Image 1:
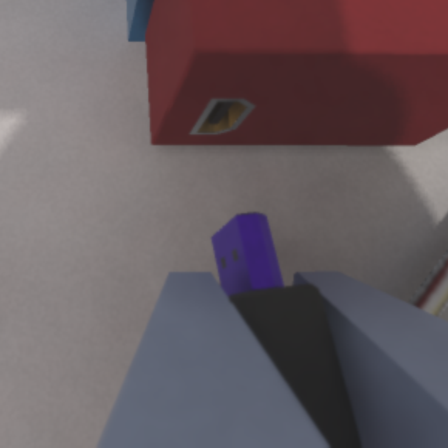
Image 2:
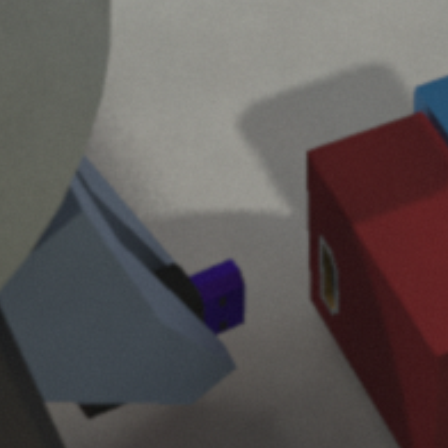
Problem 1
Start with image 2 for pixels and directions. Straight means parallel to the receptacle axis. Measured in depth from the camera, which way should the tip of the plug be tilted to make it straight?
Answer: Toward the camera
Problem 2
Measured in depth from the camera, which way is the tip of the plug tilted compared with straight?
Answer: Away from the camera
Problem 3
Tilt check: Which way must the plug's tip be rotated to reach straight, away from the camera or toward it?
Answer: The tip must be rotated 6.2° toward the camera.
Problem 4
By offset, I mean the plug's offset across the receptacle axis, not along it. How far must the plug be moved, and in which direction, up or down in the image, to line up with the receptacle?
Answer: 2.9 mm down
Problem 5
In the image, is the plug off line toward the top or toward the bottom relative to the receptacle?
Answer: Toward the top
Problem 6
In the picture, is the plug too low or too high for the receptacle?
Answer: It's too high in the picture.
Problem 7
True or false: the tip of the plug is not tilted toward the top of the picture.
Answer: False
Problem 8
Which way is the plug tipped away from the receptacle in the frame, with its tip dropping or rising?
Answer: rising
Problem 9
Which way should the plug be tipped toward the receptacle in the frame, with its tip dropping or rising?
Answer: dropping
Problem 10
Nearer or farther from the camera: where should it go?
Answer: farther
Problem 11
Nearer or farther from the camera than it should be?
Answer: nearer
